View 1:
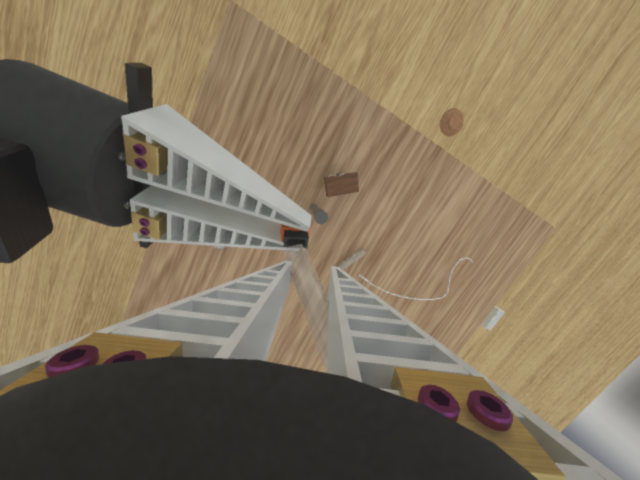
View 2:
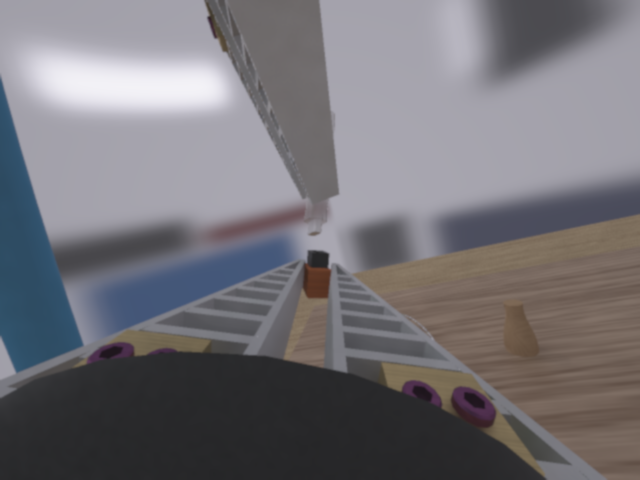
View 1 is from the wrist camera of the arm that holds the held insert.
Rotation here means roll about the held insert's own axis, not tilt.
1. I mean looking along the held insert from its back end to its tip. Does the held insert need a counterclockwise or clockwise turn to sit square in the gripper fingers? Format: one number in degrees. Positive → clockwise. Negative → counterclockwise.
4
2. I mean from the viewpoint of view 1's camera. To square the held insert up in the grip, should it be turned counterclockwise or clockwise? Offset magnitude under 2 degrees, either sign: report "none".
clockwise
